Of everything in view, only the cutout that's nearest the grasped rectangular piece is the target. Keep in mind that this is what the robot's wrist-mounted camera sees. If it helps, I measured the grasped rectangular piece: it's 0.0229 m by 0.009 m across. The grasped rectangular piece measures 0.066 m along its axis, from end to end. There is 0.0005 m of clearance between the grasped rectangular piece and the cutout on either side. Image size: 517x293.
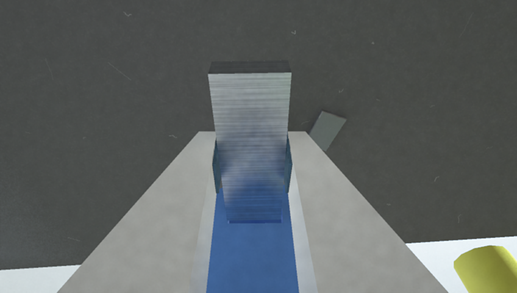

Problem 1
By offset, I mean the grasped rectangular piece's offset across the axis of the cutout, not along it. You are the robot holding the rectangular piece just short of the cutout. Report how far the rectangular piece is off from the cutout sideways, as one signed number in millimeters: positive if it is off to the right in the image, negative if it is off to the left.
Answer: -0.7 mm
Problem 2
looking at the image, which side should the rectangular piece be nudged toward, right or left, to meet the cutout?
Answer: right
